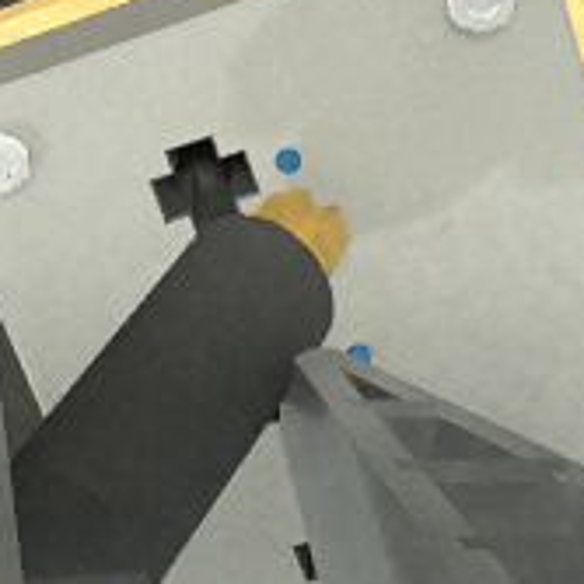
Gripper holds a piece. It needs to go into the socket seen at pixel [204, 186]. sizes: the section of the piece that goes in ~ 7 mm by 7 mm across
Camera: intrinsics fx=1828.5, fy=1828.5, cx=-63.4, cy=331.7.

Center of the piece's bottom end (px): (305, 227)
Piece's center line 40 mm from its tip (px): (71, 540)
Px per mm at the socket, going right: 12.9
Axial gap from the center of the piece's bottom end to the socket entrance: 0.0015 m
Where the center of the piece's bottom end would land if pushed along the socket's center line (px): (304, 219)
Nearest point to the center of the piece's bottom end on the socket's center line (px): (204, 194)
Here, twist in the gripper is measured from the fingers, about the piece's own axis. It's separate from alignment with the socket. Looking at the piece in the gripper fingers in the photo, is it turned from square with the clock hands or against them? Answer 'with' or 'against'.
against
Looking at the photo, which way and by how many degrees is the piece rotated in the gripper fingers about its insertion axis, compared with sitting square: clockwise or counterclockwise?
counterclockwise, 29°
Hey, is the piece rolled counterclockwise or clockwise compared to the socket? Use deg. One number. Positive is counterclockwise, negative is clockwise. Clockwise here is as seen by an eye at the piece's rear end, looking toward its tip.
2
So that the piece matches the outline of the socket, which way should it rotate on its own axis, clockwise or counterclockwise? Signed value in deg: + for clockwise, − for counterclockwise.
2
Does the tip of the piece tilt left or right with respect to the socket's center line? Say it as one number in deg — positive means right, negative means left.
23
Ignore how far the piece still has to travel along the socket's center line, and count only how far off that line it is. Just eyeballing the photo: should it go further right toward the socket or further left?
It should go further left.
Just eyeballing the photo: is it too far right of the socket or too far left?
It's too far right.
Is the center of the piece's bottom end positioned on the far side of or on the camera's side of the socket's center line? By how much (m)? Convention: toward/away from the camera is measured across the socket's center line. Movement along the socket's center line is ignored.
Far side, 0.0031 m
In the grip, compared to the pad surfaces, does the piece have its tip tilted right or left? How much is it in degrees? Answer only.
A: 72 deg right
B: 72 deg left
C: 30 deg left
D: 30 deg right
D
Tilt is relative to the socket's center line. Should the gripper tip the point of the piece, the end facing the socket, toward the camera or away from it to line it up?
Away from it
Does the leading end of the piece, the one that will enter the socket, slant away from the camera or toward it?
toward
